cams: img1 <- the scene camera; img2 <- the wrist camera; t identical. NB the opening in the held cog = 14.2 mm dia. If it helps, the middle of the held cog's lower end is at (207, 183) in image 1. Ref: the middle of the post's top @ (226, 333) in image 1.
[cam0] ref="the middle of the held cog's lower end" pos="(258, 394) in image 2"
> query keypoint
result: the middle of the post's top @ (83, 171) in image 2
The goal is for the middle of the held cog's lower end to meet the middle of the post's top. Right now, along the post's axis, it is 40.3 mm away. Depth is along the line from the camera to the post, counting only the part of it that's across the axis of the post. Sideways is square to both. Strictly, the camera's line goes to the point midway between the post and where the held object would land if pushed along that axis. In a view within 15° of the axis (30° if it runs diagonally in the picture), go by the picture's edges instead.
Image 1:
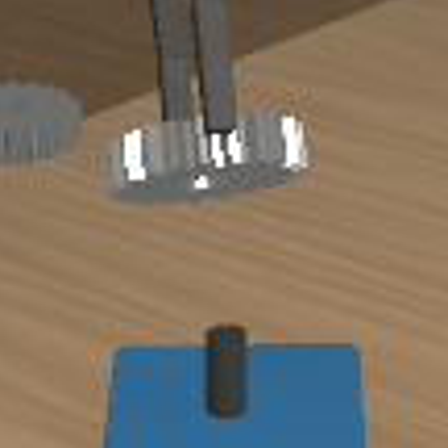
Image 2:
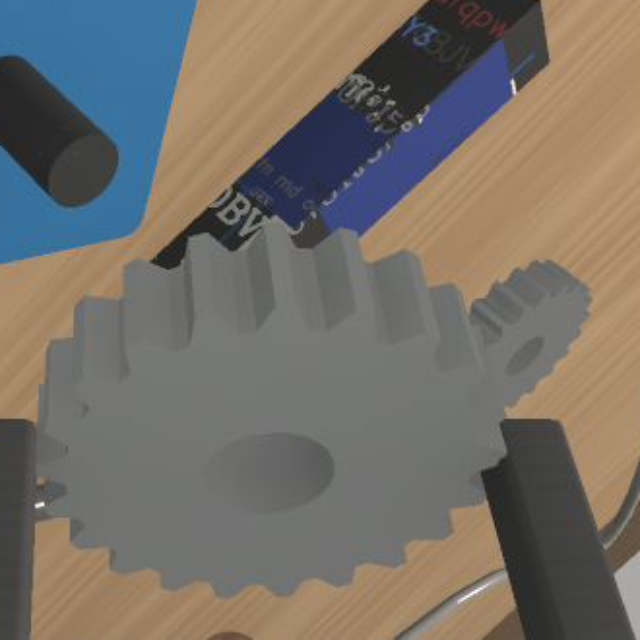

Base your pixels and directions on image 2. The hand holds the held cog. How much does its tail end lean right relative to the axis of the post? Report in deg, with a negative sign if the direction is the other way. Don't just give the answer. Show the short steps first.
Leading end at (258, 394)
10 mm back along its center line: (266, 463)
If it were straight, that would be at (314, 452)
The difference has a component of 41.4 px left
At about 9.27 px/mm, that's 41.4 / 9.27 = 4.5 mm
Its tail end leans asin(4.5 / 10) = 27° that way, so its leading end points right
So: -27

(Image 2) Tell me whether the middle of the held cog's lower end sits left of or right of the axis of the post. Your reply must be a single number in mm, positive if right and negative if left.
-4.0

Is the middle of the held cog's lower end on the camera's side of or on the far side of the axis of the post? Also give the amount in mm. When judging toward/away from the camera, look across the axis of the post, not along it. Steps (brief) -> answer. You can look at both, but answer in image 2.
Image 2: leading end at (258, 394), post at (83, 171)
Image 1: leading end at (207, 183), post at (226, 333)
Let g be the gap along the axis, d the offset away from image 2's camera, and s the offset to the right in image 2
s ≈ -4.0 mm
In image 2 it looks 31.3 mm out along the axis: 0.74 g + 0.68 d + 0.01 s = 31.3
In image 1 it looks 37.0 mm out along the axis: 0.91 g - 0.29 d - 0.29 s = 37.0
Solving: g = 40.1 mm, d = 2.4 mm
So: far side, 2.4 mm

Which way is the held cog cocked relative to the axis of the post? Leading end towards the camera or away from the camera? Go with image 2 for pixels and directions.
away
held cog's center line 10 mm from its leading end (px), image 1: (202, 143)
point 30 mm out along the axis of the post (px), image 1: (226, 223)
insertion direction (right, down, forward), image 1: [0.06, 0.85, 0.52]
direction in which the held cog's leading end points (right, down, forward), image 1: [0.11, 0.99, -0.02]
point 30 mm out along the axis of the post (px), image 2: (220, 306)
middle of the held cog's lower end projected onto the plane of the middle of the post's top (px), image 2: (72, 203)
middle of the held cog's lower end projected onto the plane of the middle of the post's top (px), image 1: (208, 331)

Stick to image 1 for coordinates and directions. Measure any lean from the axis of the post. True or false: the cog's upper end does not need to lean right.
false

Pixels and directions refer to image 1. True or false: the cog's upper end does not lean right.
true
